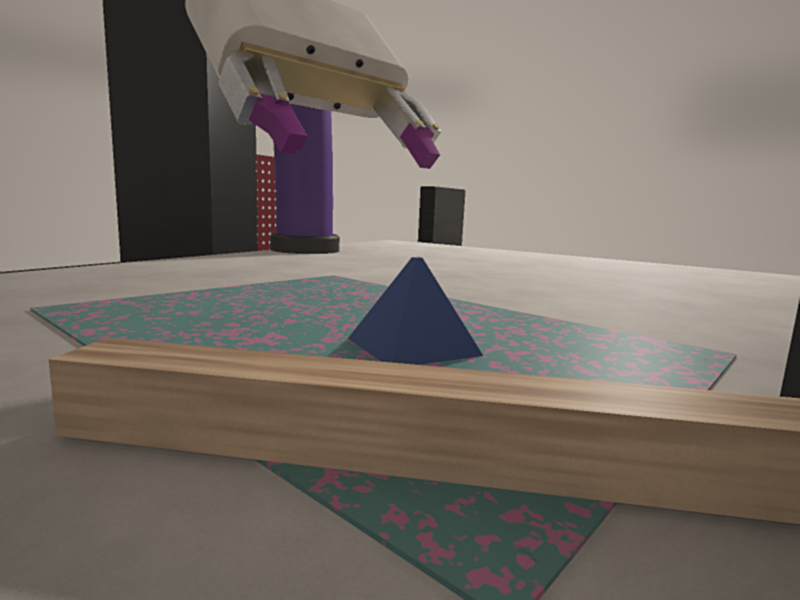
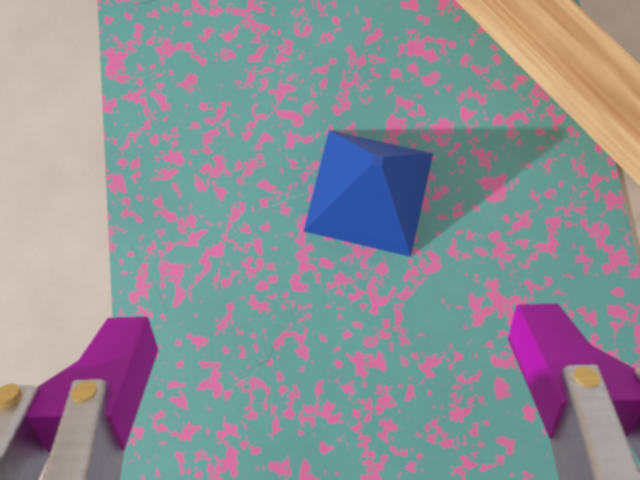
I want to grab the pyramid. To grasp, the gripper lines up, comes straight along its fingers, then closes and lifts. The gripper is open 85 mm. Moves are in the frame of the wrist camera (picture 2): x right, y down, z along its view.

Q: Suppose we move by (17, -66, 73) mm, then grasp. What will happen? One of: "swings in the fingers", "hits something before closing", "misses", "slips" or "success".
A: slips

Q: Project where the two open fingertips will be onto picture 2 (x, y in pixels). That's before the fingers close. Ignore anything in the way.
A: (261, 127) and (483, 119)

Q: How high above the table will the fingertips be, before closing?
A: 31 mm
